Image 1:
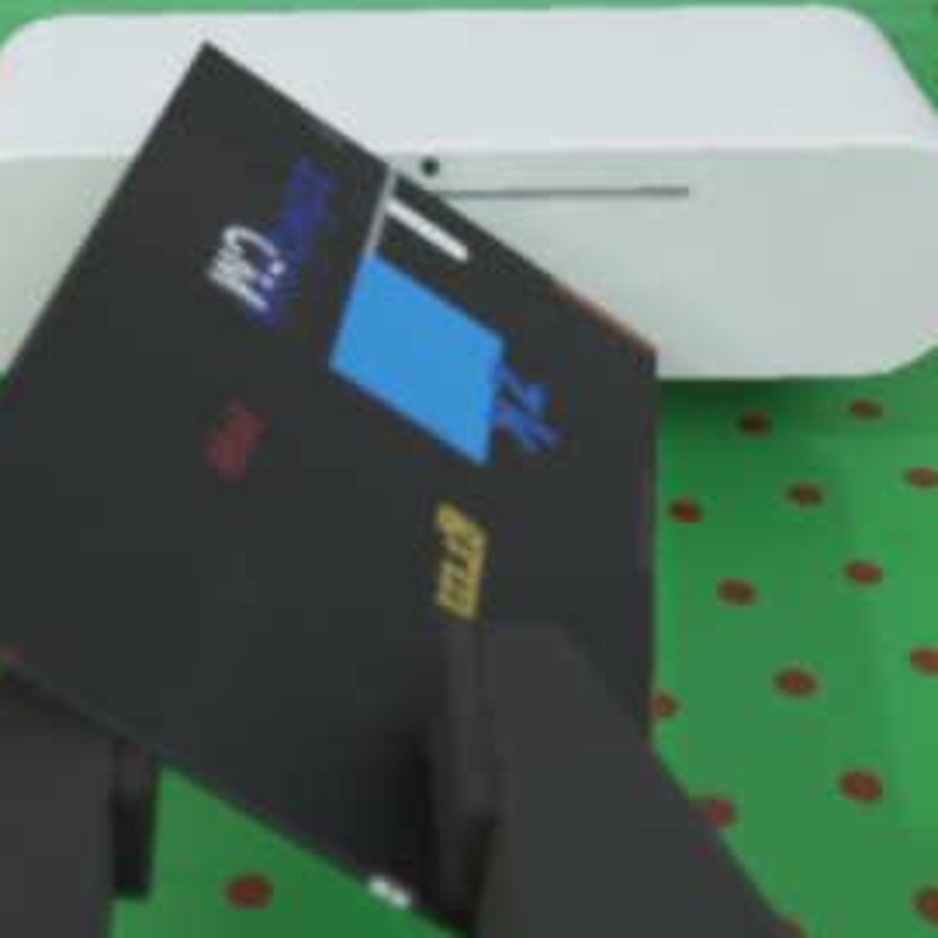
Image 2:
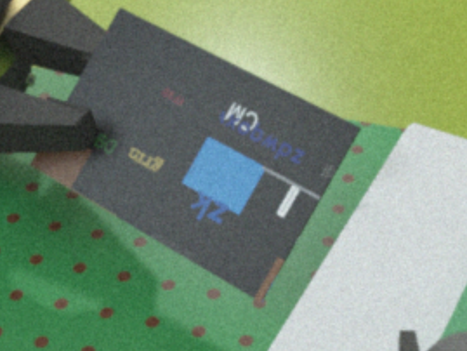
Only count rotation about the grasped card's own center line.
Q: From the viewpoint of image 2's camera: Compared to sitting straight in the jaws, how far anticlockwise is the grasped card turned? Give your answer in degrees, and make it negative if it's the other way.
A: 29.8

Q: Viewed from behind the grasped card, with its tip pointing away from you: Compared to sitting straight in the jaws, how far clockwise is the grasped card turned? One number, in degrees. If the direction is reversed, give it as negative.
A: 29.8

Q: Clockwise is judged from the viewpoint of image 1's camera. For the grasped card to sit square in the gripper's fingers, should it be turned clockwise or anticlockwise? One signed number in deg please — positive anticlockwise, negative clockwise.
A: 29.8

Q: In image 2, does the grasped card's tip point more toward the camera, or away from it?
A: Toward
